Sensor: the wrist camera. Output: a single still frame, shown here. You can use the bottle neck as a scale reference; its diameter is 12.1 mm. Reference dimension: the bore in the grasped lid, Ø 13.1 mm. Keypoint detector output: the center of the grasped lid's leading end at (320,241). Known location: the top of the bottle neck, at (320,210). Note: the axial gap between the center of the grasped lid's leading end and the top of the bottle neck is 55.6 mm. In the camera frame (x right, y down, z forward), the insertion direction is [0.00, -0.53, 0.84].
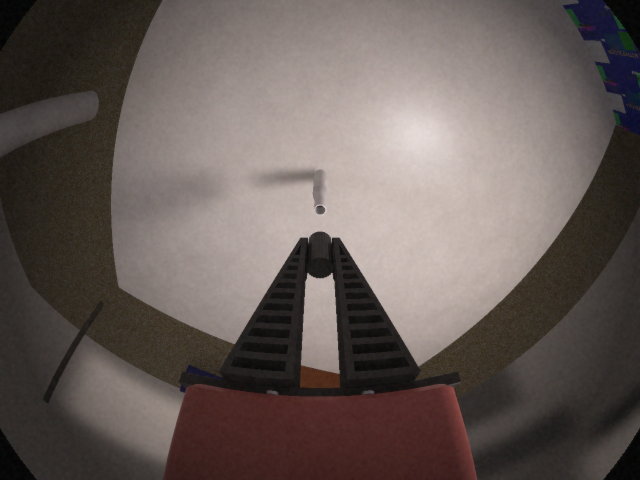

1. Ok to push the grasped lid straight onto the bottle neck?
Yes. It's lined up and straight, so guide it straight on.
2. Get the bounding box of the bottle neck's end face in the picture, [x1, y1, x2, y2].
[313, 204, 326, 215]
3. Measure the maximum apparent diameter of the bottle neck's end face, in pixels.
13 px
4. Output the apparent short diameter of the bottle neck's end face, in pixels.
11 px
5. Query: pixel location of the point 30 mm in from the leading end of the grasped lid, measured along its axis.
(320,266)
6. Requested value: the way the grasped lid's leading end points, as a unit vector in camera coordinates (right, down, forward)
[0.00, -0.53, 0.85]
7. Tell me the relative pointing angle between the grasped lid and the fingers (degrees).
0°
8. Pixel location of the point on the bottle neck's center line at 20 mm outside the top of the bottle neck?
(320,219)
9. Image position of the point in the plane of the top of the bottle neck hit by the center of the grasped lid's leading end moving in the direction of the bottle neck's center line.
(320,210)
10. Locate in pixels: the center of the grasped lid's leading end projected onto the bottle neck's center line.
(319,241)
